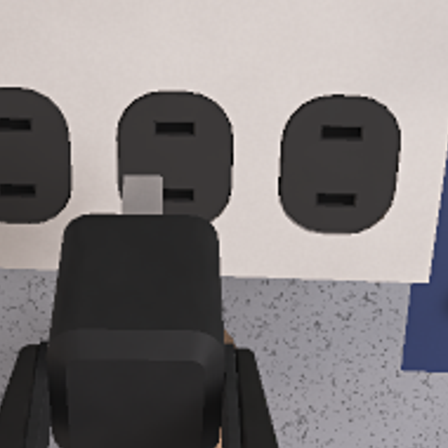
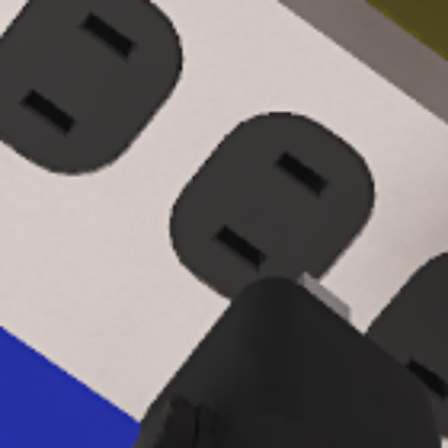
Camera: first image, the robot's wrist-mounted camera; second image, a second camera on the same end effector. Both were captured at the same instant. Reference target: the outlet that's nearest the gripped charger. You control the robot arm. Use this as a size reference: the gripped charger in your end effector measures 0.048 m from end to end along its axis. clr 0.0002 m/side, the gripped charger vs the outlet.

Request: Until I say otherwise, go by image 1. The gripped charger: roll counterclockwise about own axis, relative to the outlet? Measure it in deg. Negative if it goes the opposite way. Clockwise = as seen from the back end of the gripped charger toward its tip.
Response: -1

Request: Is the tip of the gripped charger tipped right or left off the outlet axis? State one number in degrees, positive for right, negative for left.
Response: -6

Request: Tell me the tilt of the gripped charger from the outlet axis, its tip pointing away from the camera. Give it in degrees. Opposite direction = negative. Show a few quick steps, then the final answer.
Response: If it were straight, the gripped charger would be seen about 24° from end-on
It's seen about 32° from end-on
Its back end leans 32 - 24 = 8° away from the camera, so its tip points towards the camera
=> -8

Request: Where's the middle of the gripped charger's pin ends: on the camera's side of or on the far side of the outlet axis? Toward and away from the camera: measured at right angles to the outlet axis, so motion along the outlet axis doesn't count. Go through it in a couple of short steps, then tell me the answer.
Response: Image 1: tip at [143, 212], outlet at [174, 162]
Image 2: tip at [287, 338], outlet at [271, 211]
Let g be the gap along the axis, d the offset away from image 1's camera, and s the offset to the right in image 1
s ≈ -3.3 mm
In image 1 it looks 9.0 mm out along the axis: 0.36 g + 0.93 d + 0.02 s = 9.0
In image 2 it looks 12.9 mm out along the axis: 0.5 g - 0.62 d - 0.61 s = 12.9
Solving: g = 22.9 mm, d = 0.9 mm
=> far side
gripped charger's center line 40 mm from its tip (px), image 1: [137, 370]
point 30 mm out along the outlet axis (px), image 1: [160, 230]
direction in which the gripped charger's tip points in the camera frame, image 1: [0.01, -0.66, 0.75]
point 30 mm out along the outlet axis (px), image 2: [258, 362]
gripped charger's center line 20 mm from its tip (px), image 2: [286, 431]
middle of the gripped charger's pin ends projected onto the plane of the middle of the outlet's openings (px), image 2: [293, 226]
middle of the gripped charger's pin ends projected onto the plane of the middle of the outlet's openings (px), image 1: [156, 162]
